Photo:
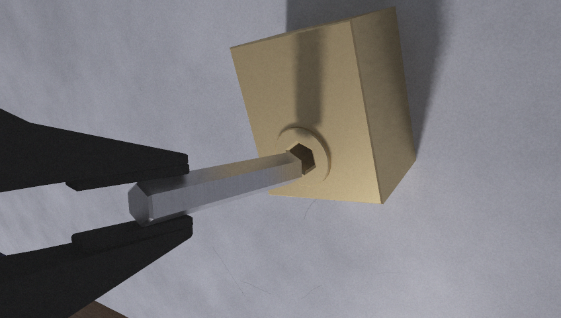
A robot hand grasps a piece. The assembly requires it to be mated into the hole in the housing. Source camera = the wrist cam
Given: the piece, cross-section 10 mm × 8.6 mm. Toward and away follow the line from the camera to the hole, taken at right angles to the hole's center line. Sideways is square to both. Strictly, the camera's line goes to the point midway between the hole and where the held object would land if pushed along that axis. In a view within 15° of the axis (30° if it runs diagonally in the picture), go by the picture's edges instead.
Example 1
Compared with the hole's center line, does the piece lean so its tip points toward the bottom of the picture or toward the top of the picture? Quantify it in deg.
Down, 14°

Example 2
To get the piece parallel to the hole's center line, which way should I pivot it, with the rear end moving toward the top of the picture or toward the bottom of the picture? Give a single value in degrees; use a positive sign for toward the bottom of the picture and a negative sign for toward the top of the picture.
+14

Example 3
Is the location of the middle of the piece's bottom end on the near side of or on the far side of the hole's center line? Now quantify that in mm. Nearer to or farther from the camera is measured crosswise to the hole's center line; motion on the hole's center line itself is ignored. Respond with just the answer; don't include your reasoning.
Near side, 1.0 mm

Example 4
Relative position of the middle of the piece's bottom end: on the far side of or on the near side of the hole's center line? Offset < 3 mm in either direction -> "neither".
neither

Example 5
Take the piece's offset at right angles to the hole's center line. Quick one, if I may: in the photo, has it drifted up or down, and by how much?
Down, 0.6 mm

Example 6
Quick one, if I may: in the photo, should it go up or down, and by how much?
Up, 0.6 mm
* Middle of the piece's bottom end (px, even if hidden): (291, 167)
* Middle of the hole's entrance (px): (300, 158)
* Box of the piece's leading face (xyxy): [281, 154, 301, 180]
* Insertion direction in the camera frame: [0.56, -0.38, 0.74]
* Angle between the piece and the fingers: 11°

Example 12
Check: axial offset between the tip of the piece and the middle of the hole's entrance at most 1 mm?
No
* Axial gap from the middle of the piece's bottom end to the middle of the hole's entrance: 7.4 mm
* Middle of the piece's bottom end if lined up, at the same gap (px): (288, 167)
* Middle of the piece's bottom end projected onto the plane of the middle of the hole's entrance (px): (303, 158)
